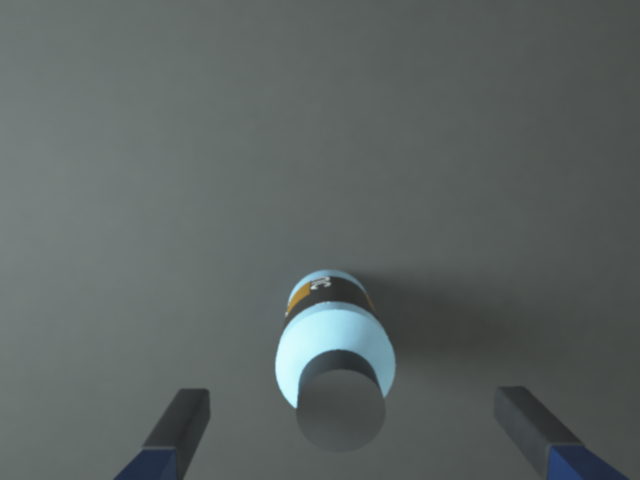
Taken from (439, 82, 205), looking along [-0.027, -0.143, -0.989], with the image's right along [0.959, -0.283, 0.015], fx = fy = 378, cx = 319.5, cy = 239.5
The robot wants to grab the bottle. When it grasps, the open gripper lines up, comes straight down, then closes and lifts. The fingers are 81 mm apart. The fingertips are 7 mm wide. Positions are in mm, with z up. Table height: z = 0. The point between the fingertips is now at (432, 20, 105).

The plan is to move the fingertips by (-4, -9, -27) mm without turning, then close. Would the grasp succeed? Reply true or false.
true
